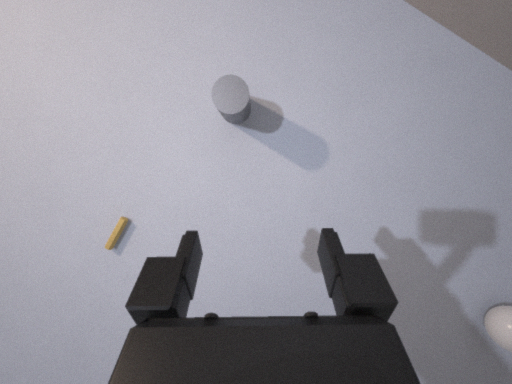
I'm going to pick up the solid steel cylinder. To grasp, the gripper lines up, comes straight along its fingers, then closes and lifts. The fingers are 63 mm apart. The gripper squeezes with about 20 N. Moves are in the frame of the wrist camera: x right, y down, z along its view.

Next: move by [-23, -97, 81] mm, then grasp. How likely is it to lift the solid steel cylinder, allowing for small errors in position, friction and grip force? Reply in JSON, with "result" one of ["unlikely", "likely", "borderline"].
{"result": "likely"}
